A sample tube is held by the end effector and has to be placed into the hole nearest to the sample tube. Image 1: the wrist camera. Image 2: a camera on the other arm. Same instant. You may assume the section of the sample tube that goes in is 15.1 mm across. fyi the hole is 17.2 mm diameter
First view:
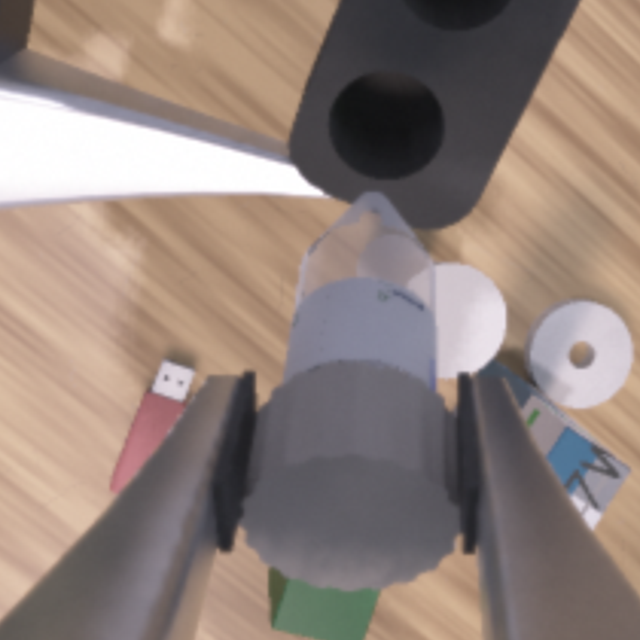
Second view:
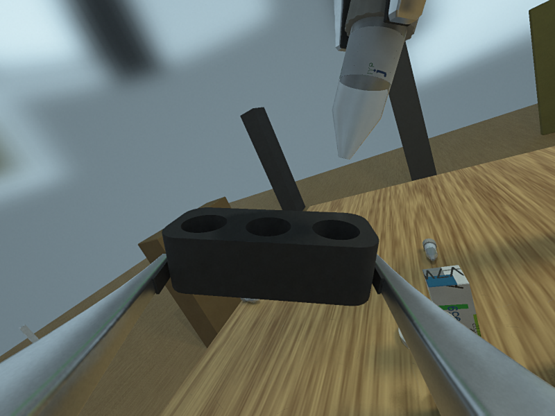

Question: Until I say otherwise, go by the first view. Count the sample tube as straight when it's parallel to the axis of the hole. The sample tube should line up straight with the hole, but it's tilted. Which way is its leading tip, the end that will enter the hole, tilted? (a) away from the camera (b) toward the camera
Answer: b
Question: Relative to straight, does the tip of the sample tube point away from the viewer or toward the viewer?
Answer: toward
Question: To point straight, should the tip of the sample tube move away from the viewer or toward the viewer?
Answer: away
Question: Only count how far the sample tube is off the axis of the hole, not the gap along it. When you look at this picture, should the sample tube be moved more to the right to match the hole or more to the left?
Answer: right
